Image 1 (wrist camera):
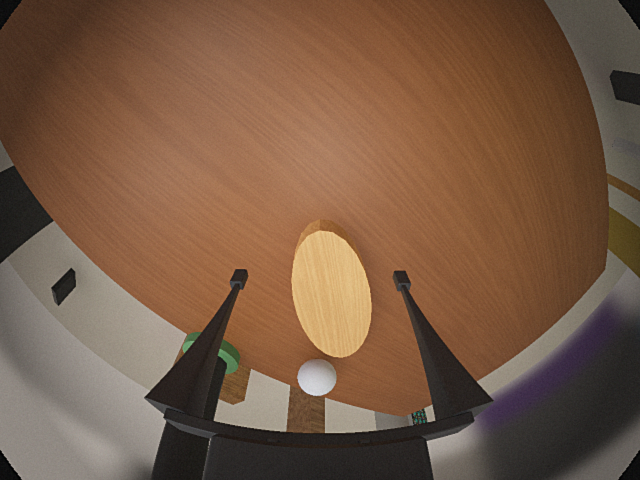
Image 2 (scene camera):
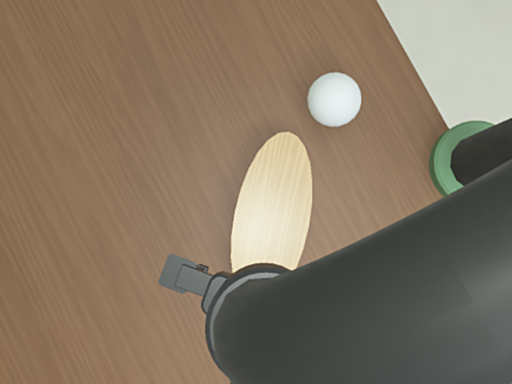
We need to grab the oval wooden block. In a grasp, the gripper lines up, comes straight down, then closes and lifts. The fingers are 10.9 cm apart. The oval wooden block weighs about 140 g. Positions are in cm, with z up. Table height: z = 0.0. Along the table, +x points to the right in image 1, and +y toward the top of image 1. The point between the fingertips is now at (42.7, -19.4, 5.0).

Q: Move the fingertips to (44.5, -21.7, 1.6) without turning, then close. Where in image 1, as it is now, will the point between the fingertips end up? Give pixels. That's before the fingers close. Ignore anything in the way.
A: (340, 272)

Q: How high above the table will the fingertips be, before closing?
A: 1.6 cm

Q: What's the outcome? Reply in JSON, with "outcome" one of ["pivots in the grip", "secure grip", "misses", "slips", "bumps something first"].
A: {"outcome": "secure grip"}
